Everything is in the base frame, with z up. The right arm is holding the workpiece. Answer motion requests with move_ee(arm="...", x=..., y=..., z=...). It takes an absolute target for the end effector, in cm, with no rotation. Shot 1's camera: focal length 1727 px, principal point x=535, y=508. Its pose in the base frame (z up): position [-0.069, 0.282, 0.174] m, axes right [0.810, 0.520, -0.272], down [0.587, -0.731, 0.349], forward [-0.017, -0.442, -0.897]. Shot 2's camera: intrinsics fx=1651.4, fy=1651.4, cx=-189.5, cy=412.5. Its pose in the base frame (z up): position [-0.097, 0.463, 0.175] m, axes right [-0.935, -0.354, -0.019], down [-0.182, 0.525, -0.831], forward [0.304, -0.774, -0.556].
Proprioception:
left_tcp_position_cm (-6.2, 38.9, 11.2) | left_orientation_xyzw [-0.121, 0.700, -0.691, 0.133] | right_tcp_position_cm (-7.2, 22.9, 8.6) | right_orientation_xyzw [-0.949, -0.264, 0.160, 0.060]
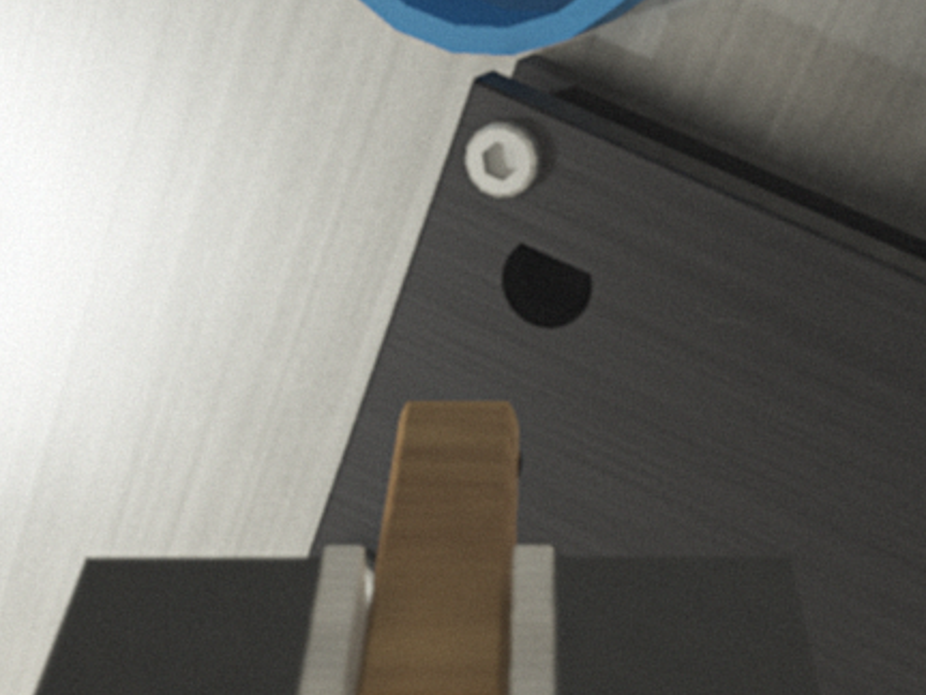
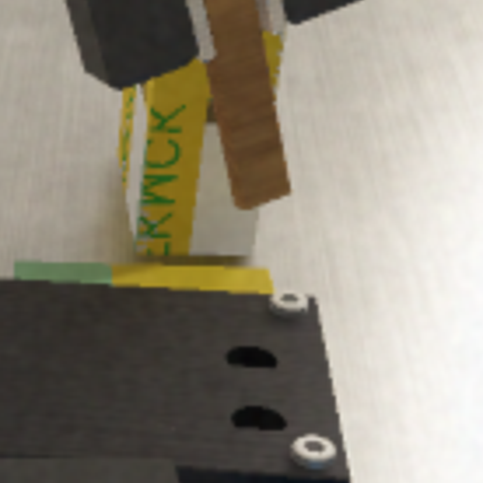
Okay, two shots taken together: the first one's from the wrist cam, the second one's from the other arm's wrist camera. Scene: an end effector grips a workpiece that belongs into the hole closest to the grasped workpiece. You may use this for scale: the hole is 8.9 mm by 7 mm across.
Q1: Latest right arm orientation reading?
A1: [-0.949, -0.264, 0.160, 0.060]
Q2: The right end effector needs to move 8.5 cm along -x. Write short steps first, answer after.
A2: Now at (-7.2, 22.9, 8.6)
Move by (-8.5, 0.0, 0.0)
x: -7.2 - 8.5 = -15.7
y: 22.9 + 0.0 = 22.9
z: 8.6 + 0.0 = 8.6
So: move_ee(arm="right", x=-15.7, y=22.9, z=8.6)
